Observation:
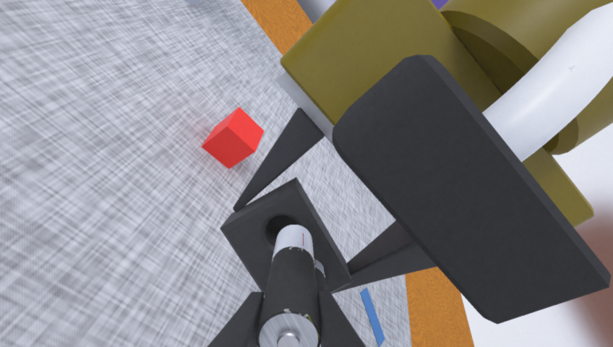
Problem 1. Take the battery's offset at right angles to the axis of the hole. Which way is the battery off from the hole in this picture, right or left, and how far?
Right, 5.5 mm
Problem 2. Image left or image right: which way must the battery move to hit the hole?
Image left
